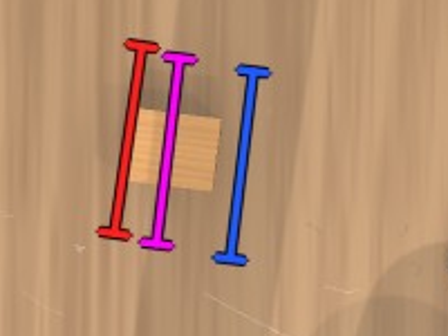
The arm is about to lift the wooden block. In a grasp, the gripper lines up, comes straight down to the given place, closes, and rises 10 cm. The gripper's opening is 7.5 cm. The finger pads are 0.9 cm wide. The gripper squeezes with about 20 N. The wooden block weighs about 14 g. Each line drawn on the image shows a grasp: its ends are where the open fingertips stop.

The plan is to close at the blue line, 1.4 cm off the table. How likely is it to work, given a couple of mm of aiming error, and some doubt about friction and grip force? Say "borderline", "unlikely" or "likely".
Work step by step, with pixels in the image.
Open fingertips: (230, 258) and (253, 71)
Way in: clear.
Between the pads: nothing. They close 0.6 cm to the side of it.
Answer: unlikely
